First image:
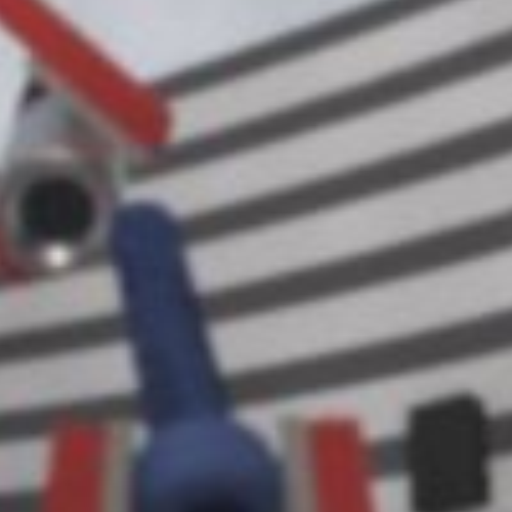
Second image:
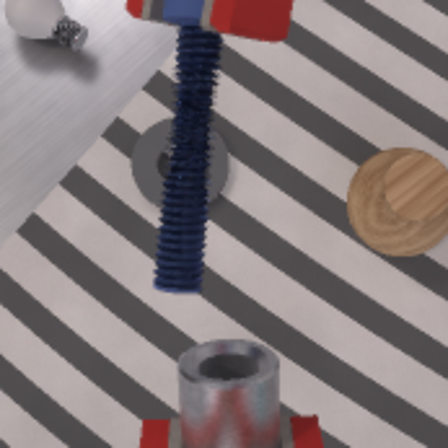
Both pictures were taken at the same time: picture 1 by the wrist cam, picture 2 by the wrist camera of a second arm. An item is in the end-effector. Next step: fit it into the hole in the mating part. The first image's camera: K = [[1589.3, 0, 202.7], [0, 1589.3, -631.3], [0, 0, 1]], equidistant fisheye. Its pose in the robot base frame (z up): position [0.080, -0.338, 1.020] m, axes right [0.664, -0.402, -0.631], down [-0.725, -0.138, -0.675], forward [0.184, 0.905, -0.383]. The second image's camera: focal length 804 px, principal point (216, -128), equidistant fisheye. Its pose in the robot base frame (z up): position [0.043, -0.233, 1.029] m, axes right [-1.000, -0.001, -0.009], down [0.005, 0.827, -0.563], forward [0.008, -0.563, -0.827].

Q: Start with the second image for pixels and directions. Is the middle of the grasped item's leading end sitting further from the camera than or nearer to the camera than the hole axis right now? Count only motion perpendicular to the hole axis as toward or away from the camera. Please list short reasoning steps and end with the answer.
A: The second image: tip at (177, 289), hole at (228, 360)
The first image: tip at (142, 227), hole at (57, 215)
Let g be the gap along the axis, d the offset away from the second image's camera, and s the offset to the right in the second image
s ≈ -5.5 mm
In the second image it looks 8.8 mm out along the axis: 0.86 g + 0.5 d + 0.02 s = 8.8
In the first image it looks 6.9 mm across the axis (right is positive): 0.85 d - 0.52 s = 6.9
Solving: g = 7.6 mm, d = 4.8 mm
Answer: further
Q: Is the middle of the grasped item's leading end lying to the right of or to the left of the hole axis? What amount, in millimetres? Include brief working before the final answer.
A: Tip at (177, 289), hole at (228, 360)
Gap along the axis ≈ 7.5 mm
Pushed straight in, it lands at (179, 343)
Its miss has a component of 47.7 px to the left
Scale that way ≈ 8.63 px/mm
Offset = 47.7 / 8.63 = 5.5 mm
Answer: 5.5 mm left
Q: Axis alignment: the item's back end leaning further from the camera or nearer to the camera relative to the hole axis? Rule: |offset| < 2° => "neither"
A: further
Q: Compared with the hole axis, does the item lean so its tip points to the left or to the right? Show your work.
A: Tip at (177, 289)
30 mm back along its center line: (199, 40)
If it were straight, that would be at (167, 39)
The difference has a component of 31.7 px to the right
At about 8.76 px/mm, that's 31.7 / 8.76 = 3.6 mm
Its back end leans asin(3.6 / 30) = 7° that way, so its tip points to the left
Answer: left
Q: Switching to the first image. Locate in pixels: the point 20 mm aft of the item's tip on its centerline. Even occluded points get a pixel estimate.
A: (175, 366)
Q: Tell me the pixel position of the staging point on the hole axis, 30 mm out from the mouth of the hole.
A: (40, 338)
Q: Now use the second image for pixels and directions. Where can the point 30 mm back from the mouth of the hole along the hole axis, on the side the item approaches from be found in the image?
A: (221, 113)
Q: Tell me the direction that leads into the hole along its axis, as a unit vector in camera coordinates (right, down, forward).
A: [0.03, 1.00, -0.08]
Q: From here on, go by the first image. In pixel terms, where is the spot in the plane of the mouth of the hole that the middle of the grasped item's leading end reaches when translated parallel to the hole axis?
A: (141, 202)
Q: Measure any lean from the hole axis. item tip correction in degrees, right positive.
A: 6
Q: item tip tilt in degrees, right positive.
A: -6
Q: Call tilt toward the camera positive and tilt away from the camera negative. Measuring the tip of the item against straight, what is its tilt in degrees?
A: +14°
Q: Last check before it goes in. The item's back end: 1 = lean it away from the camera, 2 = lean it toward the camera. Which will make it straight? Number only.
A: 2
